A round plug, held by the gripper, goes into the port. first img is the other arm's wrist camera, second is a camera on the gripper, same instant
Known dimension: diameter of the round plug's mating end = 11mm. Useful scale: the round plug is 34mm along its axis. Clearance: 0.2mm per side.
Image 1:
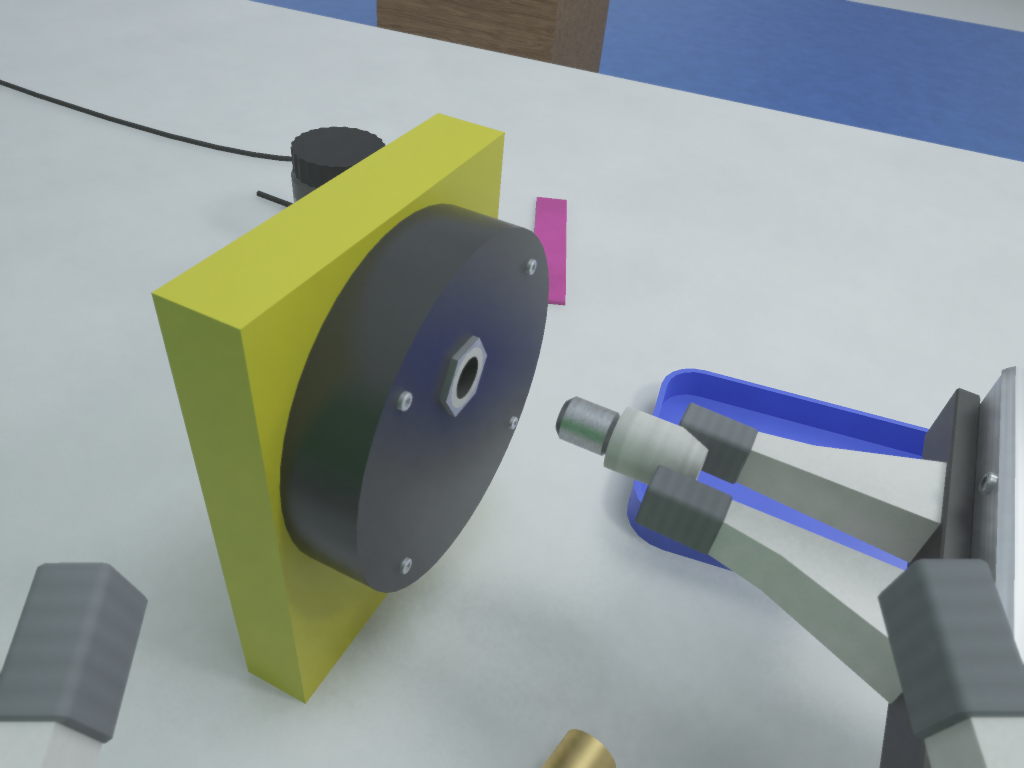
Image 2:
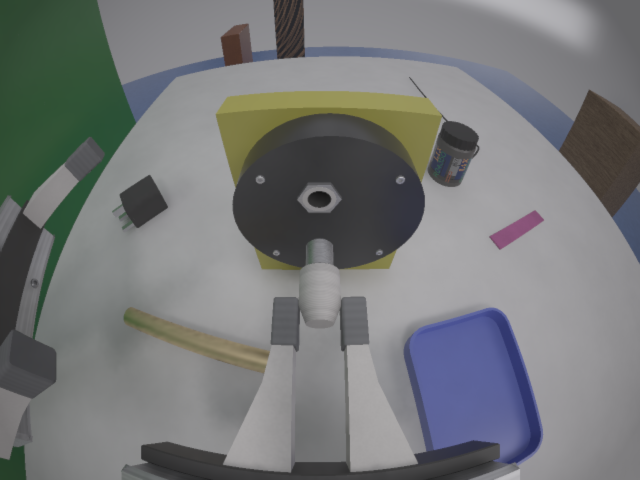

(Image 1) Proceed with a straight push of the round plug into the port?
Yes. It's lined up and straight, so push it straight in.
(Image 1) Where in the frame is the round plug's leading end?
(562, 415)
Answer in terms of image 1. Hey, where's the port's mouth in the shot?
(467, 377)
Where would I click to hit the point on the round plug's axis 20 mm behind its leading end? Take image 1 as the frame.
(640, 446)
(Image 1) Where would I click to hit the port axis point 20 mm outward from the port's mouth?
(539, 406)
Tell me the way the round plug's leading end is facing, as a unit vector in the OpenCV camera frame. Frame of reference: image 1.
[-0.89, -0.35, 0.28]
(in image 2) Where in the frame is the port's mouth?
(319, 199)
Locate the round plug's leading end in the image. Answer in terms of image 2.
(319, 243)
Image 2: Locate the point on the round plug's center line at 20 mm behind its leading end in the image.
(319, 287)
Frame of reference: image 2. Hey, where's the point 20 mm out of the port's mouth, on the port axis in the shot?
(319, 232)
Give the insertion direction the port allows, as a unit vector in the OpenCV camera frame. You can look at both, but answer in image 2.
[0.00, -0.80, 0.60]
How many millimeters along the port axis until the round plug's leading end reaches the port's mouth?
26 mm
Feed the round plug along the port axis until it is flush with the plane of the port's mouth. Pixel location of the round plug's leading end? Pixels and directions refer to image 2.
(319, 199)
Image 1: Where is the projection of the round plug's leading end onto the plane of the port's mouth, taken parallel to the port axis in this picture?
(467, 377)
